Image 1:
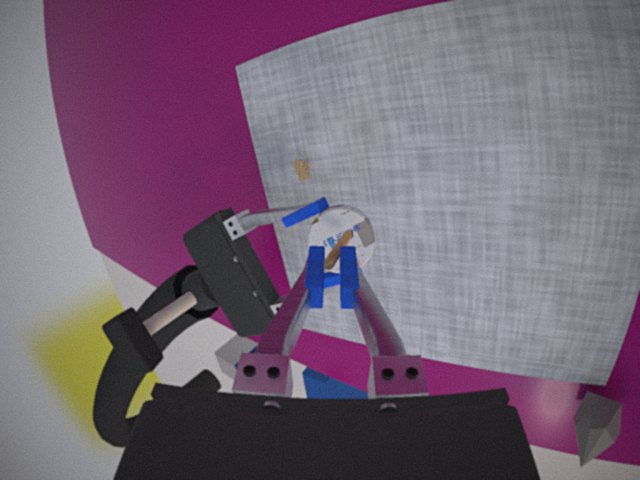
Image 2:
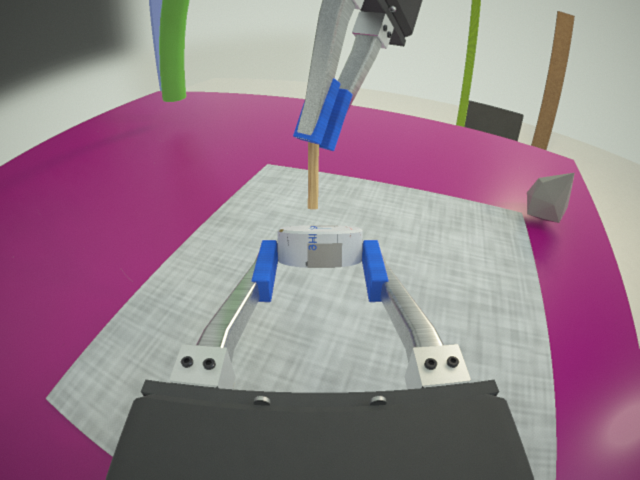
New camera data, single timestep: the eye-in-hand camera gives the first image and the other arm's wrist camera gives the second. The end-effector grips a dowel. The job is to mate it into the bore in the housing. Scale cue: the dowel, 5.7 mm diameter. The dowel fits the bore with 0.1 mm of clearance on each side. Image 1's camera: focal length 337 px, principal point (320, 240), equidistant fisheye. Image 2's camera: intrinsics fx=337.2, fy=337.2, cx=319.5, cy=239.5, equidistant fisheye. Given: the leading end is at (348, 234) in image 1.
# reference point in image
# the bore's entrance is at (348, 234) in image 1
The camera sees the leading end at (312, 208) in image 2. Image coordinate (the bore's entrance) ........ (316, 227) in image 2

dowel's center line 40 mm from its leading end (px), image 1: (332, 257)
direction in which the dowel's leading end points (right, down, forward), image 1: [0.27, -0.31, 0.91]
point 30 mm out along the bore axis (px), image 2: (316, 171)
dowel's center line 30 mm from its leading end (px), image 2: (313, 153)
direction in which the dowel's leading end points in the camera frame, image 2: [-0.01, 0.95, 0.30]
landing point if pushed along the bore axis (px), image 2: (312, 226)
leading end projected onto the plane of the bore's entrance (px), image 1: (348, 231)

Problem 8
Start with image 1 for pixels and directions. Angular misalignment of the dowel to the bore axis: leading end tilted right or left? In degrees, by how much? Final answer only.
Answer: right, 9 degrees

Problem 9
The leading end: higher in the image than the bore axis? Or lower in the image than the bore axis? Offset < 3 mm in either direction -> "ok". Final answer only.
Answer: ok

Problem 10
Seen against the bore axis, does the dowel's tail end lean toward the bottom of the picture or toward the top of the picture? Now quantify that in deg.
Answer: down, 6 degrees

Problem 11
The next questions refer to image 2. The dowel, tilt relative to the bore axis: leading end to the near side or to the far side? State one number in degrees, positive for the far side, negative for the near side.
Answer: 11

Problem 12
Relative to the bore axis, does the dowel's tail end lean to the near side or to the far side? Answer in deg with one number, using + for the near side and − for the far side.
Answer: 11

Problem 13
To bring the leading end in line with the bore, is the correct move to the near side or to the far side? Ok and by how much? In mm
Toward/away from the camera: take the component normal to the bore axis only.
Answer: near side, 1.0 mm

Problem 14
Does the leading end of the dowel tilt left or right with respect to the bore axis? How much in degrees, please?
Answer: left, 1 degree
